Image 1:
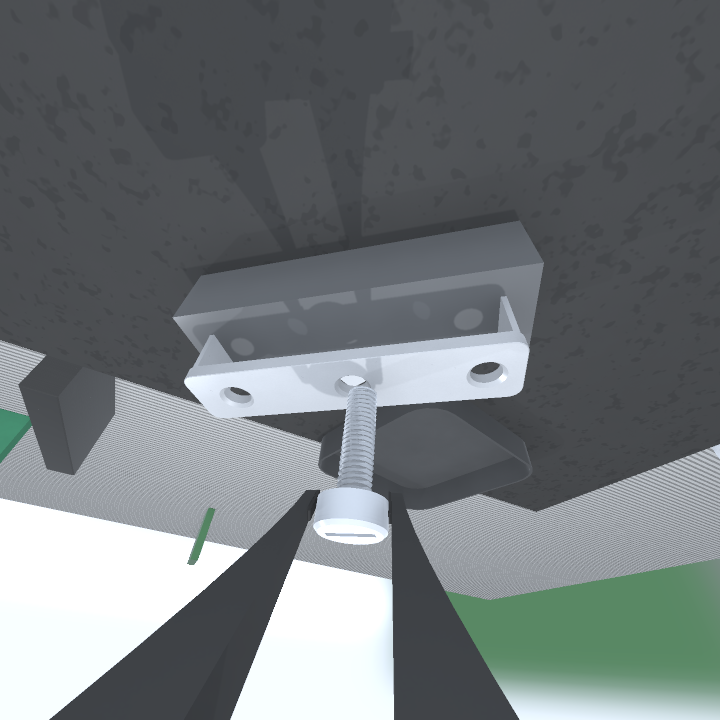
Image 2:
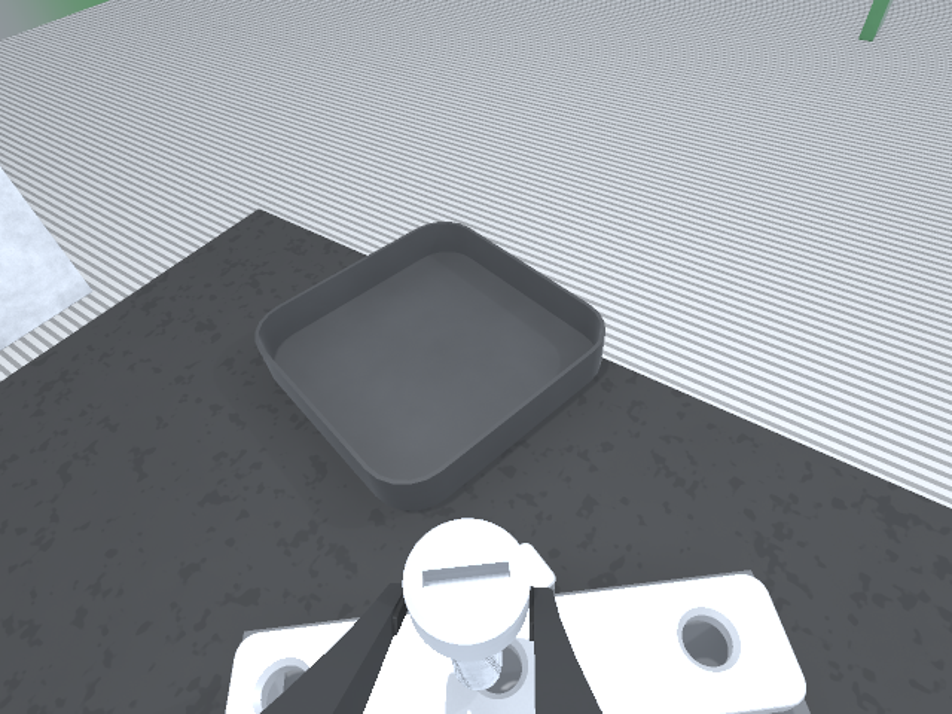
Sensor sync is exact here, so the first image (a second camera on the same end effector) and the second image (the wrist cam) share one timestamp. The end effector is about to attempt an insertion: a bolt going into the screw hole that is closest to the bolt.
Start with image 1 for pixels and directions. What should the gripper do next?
Tilt the bolt's back end 2° to the near side, pivoting on its tip. Shift the bolt 5.9 mm left and 2.3 mm to the far side. Then guide it straight in.
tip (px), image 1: [362, 394]
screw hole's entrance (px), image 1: [352, 387]
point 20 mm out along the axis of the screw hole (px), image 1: [349, 418]
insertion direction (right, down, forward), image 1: [0.07, -0.72, 0.69]
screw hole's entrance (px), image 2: [497, 664]
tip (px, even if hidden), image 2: [477, 664]
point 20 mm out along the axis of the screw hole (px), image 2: [495, 646]
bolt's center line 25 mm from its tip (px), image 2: [474, 637]
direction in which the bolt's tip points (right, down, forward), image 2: [0.04, 0.69, 0.73]
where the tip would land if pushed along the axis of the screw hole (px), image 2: [478, 668]
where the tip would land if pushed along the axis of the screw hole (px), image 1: [363, 385]
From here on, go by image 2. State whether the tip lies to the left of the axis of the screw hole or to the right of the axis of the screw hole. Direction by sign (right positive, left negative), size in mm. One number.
-6.2
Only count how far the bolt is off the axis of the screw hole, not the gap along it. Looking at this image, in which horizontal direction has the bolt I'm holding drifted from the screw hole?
To the left.
